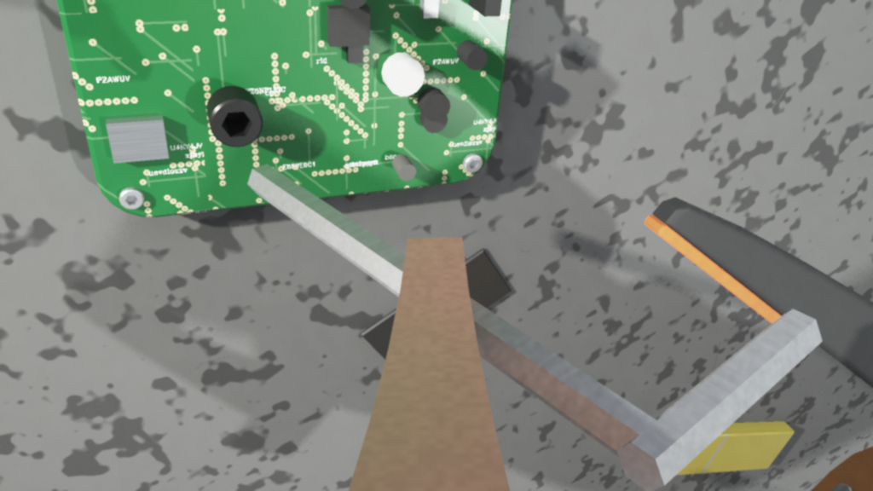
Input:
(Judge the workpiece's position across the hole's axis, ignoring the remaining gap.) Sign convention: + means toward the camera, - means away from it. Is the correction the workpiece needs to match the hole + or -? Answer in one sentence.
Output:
The correction is -.
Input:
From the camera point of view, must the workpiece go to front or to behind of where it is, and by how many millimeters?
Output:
To behind, 0.8 mm
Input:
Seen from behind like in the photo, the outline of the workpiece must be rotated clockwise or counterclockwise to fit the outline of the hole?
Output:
clockwise
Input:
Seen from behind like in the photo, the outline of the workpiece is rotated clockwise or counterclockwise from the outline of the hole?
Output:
counterclockwise
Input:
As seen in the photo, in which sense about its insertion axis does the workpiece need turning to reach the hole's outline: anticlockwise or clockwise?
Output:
clockwise
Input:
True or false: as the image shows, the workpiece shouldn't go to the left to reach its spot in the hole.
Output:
False
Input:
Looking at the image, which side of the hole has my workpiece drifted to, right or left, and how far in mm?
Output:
Right, 1.1 mm
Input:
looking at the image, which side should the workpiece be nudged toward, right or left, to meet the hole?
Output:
left
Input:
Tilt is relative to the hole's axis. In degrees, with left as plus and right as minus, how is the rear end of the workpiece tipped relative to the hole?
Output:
-21°
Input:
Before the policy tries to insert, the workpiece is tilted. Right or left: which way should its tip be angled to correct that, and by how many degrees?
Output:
Right, 21 degrees
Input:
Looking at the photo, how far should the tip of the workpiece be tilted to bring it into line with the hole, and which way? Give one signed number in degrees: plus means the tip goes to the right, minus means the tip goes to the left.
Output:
21°
